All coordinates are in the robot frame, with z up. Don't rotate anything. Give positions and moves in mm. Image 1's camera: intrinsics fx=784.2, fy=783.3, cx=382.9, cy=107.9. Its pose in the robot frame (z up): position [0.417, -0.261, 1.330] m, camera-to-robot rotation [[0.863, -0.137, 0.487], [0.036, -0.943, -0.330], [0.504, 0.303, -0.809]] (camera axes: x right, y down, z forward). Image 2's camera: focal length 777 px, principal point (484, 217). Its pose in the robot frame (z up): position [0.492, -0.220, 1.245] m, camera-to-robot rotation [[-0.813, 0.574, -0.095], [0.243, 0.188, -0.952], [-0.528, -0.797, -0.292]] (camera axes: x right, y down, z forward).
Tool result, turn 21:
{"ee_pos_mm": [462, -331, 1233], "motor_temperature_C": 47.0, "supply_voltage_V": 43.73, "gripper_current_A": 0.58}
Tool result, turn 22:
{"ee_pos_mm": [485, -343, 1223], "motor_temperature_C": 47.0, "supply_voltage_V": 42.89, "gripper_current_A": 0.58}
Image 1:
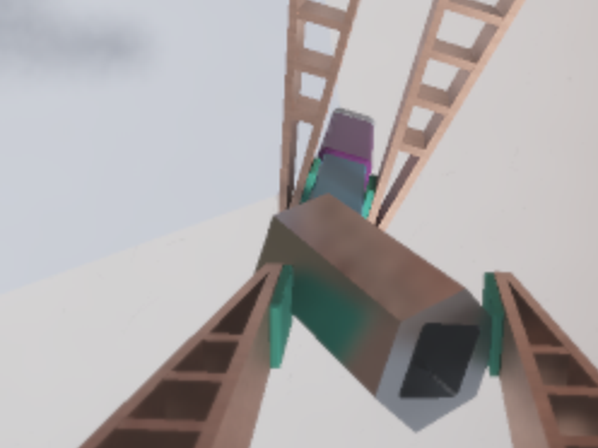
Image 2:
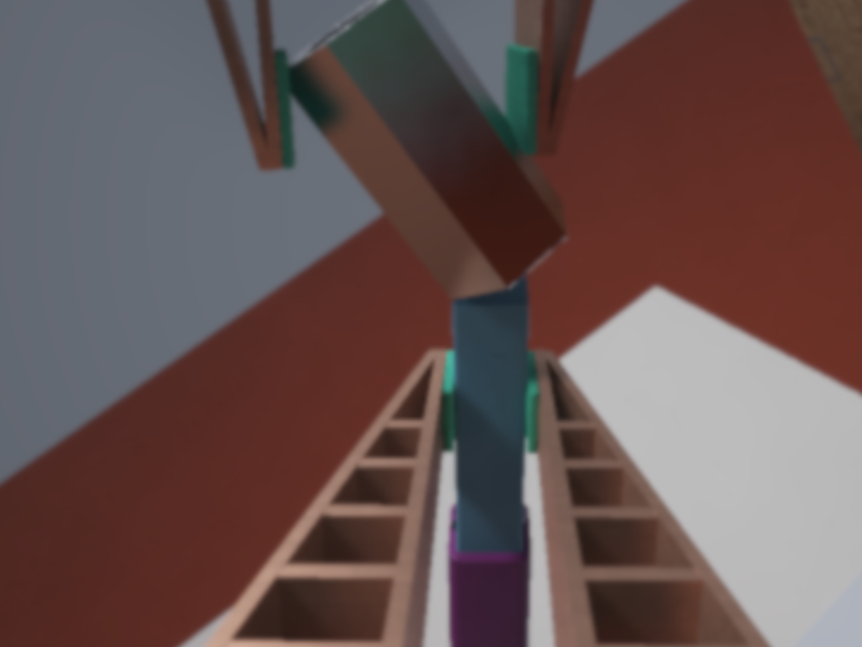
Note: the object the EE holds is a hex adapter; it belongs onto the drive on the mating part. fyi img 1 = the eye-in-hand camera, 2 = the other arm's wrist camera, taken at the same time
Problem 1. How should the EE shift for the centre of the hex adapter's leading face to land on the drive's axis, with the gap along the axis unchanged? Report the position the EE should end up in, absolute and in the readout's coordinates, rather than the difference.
[488, -343, 1225]
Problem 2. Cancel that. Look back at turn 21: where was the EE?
[462, -331, 1233]
